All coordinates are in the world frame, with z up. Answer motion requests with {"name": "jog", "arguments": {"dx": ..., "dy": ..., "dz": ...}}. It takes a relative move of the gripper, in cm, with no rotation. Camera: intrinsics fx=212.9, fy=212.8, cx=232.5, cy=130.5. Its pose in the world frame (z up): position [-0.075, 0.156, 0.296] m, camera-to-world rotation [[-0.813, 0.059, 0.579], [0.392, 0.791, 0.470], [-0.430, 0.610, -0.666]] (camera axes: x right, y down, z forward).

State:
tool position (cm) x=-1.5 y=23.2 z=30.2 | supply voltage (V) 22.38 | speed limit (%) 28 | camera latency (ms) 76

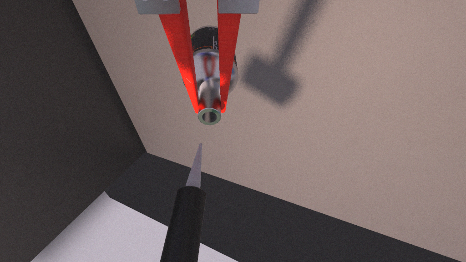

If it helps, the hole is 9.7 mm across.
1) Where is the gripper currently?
x=-1.5 y=23.2 z=30.2

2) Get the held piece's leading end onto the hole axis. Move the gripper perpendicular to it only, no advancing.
{"name": "jog", "arguments": {"dx": -0.4, "dy": 0.1, "dz": -0.2}}

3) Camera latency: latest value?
76 ms
